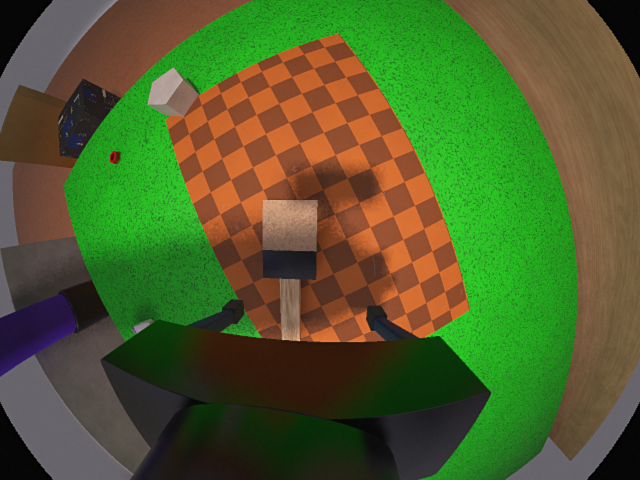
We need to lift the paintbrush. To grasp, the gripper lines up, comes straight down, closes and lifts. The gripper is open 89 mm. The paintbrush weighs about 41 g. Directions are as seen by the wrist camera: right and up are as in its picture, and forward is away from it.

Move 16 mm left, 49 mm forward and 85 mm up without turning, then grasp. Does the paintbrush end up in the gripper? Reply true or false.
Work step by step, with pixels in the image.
Open fingertips: [244, 203] and [339, 204]
Their height above the table: 4 mm
Way in: clear.
The fingers overlap it by 8 mm from their tips.
Width at the pads: 48 mm
Once gripped, the pads press on it head-on.
Weight: about 41 g
Center of mass: [290, 268], 61 mm horizontally from the middle of where it's gripped
The pads can hold that.
Answer: true
